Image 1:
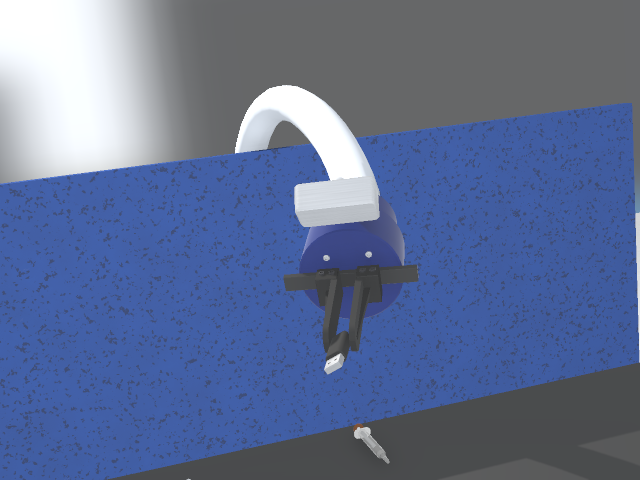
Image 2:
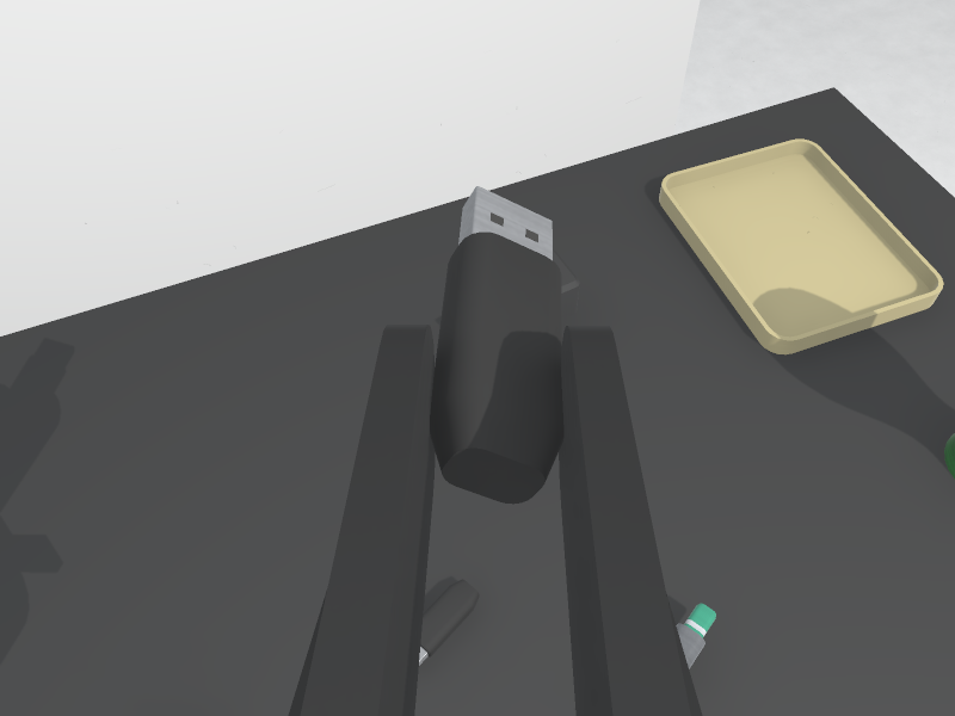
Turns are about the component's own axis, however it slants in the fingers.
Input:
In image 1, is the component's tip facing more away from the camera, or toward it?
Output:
toward
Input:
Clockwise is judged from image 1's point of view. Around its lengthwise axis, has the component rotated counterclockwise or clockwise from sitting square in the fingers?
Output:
counterclockwise
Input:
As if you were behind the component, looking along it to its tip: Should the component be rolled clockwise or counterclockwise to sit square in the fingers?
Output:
counterclockwise
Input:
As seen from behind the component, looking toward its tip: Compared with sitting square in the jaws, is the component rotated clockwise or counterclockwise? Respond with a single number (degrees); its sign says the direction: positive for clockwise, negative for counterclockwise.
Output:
28
